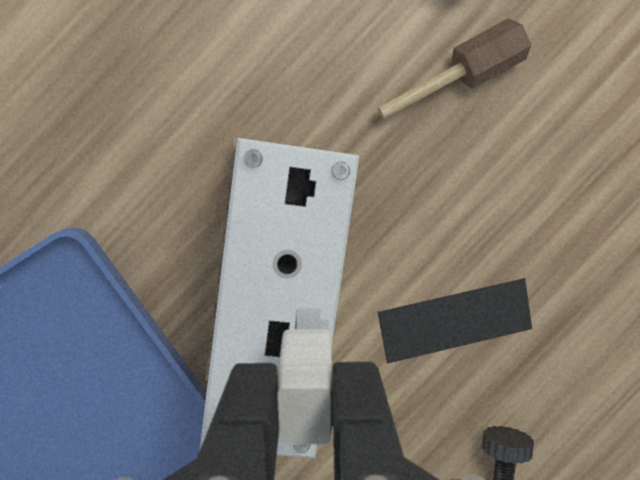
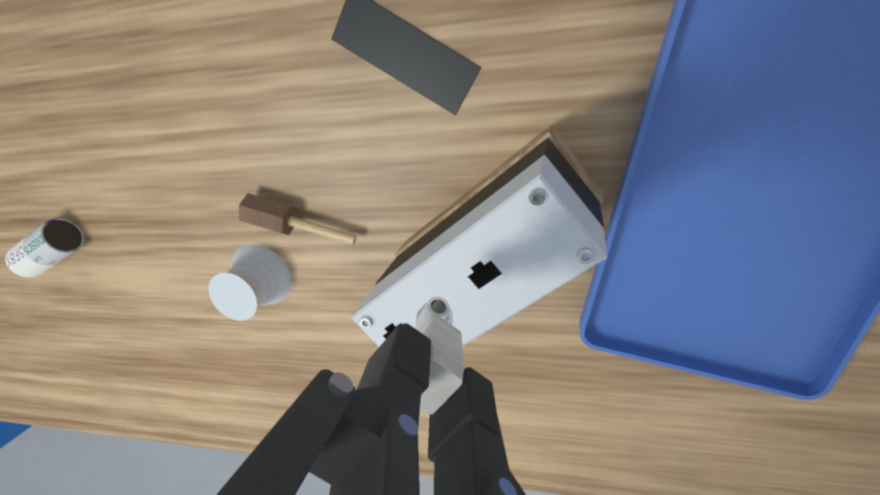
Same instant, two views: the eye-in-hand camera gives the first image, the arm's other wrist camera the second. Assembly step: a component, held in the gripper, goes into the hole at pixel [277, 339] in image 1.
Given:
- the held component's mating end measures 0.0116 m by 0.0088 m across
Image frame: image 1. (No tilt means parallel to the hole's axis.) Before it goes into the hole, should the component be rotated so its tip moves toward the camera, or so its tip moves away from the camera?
It should be rotated so its tip moves away from the camera.

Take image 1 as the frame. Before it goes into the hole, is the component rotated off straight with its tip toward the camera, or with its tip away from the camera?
It's rotated with its tip toward the camera.

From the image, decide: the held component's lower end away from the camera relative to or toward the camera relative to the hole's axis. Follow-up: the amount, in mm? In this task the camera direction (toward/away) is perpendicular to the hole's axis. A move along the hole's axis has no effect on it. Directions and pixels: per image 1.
9.2 mm toward

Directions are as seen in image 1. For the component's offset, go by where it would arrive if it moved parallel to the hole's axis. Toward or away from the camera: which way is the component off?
Toward the camera

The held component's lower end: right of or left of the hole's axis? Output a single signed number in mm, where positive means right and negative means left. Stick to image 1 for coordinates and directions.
10.0

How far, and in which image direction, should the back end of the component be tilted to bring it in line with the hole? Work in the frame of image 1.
10° to the right

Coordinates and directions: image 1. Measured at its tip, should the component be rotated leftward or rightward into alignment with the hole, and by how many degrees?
Leftward, 10°

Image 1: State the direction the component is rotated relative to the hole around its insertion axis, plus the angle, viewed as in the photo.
counterclockwise, 10°

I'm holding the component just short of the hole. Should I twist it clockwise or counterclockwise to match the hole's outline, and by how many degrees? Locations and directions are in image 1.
Clockwise, 10 degrees.
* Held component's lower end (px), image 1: (309, 327)
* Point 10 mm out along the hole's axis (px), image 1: (279, 349)
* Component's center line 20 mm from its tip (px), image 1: (307, 366)
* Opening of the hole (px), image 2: (484, 275)
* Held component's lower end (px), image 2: (434, 316)
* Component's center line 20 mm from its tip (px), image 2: (432, 347)
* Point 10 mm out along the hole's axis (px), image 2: (480, 287)
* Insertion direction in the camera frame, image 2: [0.24, -0.39, 0.89]
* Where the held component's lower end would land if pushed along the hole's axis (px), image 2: (451, 280)
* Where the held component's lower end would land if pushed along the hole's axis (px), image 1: (299, 303)
